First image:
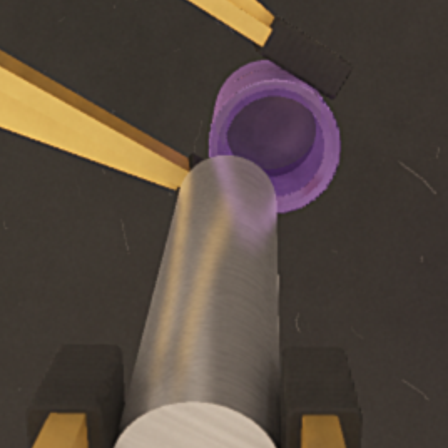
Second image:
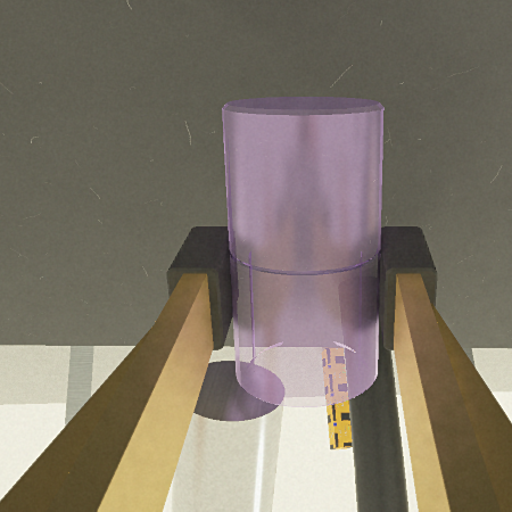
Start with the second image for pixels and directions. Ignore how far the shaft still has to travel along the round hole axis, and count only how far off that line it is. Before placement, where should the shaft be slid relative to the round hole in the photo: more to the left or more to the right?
It should be slid more to the right.

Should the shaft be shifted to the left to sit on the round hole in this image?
No

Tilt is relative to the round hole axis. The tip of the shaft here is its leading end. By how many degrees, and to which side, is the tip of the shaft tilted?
7° to the right

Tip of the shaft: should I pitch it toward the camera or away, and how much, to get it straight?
Away, 3°

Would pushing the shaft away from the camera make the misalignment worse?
No

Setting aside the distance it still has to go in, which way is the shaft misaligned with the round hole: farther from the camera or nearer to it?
Nearer

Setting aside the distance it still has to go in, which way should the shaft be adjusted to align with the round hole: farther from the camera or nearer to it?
Farther
